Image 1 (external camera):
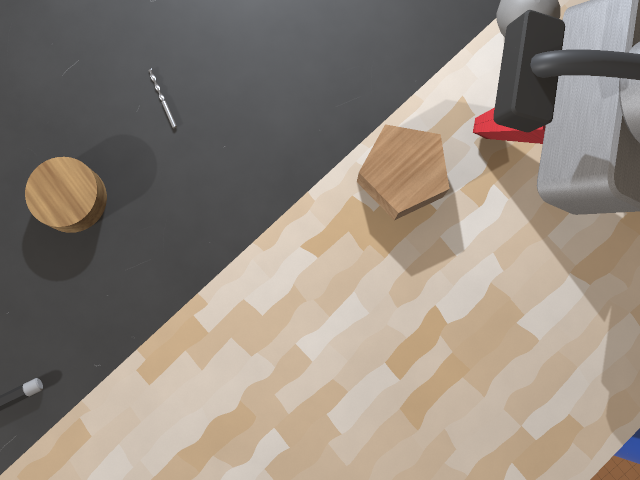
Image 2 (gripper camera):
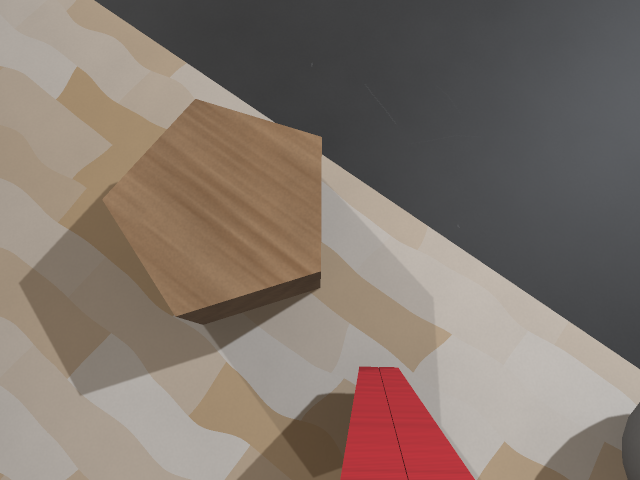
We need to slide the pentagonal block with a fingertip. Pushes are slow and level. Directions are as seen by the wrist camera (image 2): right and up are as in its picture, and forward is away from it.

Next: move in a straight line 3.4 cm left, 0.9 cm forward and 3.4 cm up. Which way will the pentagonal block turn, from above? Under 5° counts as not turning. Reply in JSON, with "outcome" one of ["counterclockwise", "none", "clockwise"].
{"outcome": "none"}
